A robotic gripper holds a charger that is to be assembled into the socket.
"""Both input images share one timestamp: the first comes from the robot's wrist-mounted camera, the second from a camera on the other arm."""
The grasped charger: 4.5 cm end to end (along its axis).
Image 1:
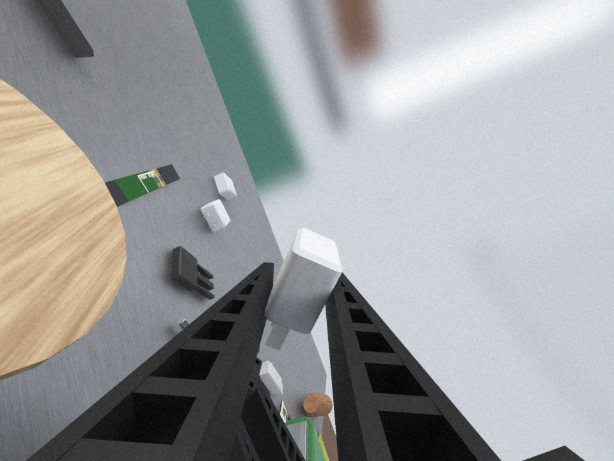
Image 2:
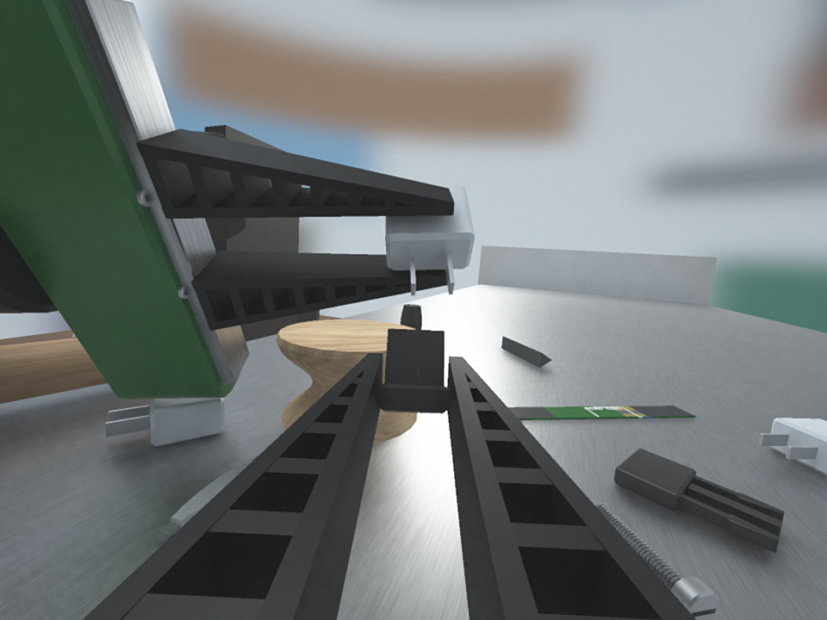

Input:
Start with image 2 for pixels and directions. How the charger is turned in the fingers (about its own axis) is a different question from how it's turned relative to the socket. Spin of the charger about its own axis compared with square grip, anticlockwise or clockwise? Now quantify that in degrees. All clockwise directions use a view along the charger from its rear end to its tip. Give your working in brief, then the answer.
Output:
Across its tip, its midline runs from (411, 290) to (454, 289)
Square in the fingers, that would run from (411, 290) to (453, 289)
So it's rolled about 1° clockwise
Answer: 1 deg clockwise
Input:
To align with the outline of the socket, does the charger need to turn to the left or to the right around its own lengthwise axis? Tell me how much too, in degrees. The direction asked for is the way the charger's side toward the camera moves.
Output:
1 deg left
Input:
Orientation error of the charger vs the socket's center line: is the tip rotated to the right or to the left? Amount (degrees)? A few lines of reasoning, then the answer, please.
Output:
Tip at (432, 290)
30 mm back along its center line: (427, 228)
If it were straight, that would be at (434, 212)
The difference has a component of 6.5 px to the left
At about 2.71 px/mm, that's 6.5 / 2.71 = 2.4 mm
Its rear end leans asin(2.4 / 30) = 5° that way, so its tip points to the right
Answer: 5 deg right
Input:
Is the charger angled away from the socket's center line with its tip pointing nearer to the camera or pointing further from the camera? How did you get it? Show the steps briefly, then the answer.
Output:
Tip at (432, 290)
30 mm back along its center line: (427, 228)
If it were straight, that would be at (434, 212)
The difference has a component of 12.9 px further from the camera
At about 1.53 px/mm, that's 12.9 / 1.53 = 8.4 mm
Its rear end leans asin(8.4 / 30) = 16° that way, so its tip points nearer to the camera
Answer: Nearer
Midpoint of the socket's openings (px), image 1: (249, 368)
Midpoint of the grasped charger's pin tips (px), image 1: (274, 336)
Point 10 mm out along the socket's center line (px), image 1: (265, 352)
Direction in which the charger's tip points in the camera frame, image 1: [-0.41, 0.88, 0.24]
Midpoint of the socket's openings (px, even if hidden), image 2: (416, 333)
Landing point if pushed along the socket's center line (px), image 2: (431, 334)
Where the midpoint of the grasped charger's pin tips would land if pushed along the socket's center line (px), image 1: (252, 361)
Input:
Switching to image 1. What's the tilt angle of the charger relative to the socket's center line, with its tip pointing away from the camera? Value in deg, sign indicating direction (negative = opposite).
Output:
9
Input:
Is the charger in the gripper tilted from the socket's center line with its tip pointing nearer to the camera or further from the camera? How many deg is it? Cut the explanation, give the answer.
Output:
9 deg further
